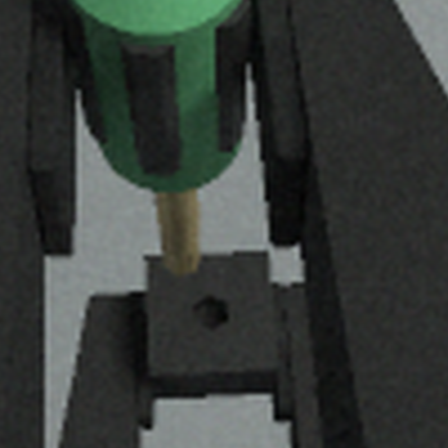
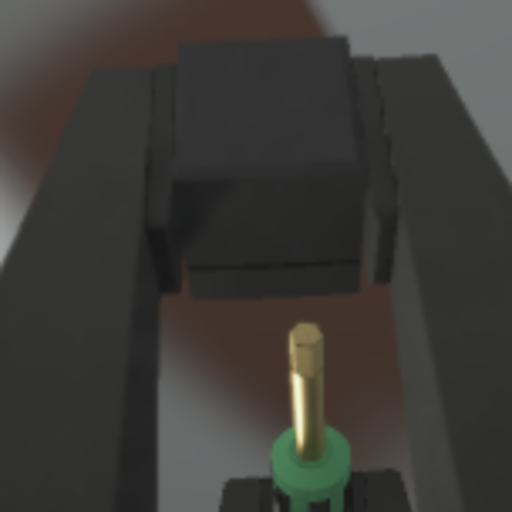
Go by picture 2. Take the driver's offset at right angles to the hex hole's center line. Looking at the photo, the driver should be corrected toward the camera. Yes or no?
Yes

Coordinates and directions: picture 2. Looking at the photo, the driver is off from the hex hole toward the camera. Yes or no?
No

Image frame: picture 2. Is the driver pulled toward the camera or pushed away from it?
pushed

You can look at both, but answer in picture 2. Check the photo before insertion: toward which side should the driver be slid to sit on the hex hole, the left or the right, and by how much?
The left, 4 mm

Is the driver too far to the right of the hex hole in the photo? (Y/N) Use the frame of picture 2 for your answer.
Y
